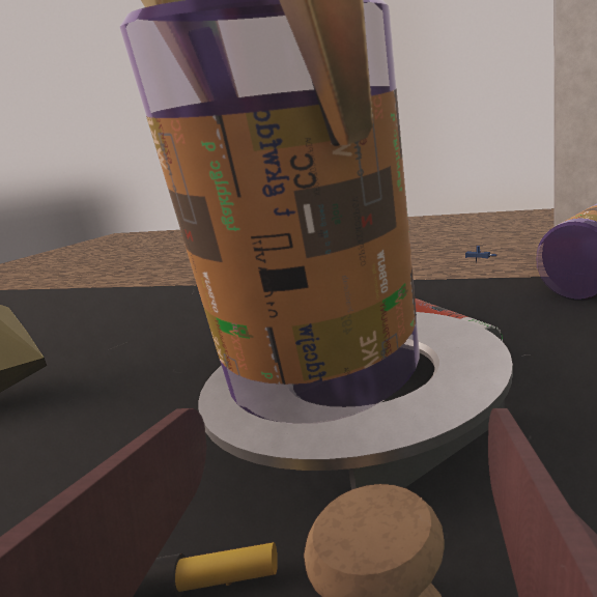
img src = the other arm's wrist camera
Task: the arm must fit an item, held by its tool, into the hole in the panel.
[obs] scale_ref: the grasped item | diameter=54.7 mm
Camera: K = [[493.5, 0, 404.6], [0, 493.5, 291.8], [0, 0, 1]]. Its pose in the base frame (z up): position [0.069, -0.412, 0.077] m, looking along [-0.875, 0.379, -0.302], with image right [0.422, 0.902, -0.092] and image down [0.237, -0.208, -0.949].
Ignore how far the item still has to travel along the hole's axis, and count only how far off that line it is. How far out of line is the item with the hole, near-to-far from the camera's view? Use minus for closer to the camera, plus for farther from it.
-58.3 mm
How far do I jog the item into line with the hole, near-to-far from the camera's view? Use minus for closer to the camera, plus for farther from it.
+58.3 mm
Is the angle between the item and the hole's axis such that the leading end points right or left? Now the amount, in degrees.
Right, 1°
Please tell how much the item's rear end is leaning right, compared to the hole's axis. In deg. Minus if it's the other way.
-1
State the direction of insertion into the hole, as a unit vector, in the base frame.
[0.00, 0.00, -1.00]
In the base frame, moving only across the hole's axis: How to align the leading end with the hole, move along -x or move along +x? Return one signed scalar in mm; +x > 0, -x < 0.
-52.9
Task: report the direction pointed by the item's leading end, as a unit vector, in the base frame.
[-0.14, 0.06, -0.99]
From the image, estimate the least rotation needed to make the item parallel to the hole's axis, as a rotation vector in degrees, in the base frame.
[-3, -8, 0]
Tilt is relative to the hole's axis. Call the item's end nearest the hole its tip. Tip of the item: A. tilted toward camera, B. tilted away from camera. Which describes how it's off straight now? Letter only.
B
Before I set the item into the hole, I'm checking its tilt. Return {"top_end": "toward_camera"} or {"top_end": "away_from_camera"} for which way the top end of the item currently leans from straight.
{"top_end": "toward_camera"}
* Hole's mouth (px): (363, 366)
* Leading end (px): (326, 364)
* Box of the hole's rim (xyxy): [292, 338, 434, 404]
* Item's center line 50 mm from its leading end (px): (294, 196)
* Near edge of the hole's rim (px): (370, 401)
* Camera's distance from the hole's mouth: 21.3 cm
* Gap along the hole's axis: 30.4 mm
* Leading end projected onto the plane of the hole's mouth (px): (340, 453)
